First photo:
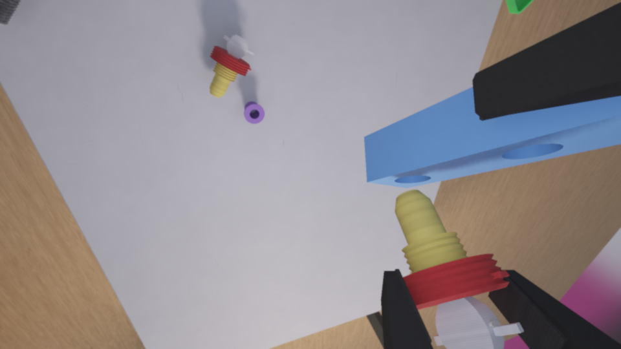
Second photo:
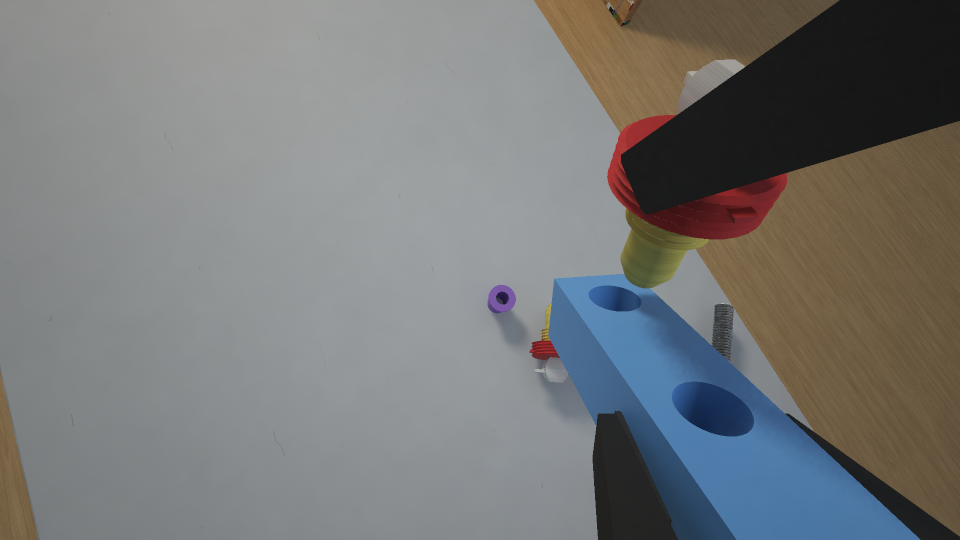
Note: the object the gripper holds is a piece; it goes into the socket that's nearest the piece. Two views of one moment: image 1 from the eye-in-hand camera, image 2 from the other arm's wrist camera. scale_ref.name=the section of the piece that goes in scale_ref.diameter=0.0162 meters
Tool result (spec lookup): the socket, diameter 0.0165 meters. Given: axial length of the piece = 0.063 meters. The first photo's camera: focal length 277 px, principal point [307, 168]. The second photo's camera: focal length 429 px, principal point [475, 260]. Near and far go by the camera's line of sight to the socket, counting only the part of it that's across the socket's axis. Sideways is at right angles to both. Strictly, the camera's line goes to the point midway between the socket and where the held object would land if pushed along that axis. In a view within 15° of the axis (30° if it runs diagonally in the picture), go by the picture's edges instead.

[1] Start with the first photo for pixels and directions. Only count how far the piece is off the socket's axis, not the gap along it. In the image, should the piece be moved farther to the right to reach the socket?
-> Yes

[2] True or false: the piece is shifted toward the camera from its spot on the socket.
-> True

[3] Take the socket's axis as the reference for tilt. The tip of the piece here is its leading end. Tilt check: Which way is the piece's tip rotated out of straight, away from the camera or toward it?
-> The tip is rotated 11° away from the camera.

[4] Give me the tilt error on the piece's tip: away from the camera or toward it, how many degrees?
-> Away from the camera, 11°

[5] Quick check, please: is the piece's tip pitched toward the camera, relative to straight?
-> No

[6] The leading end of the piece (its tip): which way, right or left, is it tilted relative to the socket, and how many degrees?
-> Left, 17°
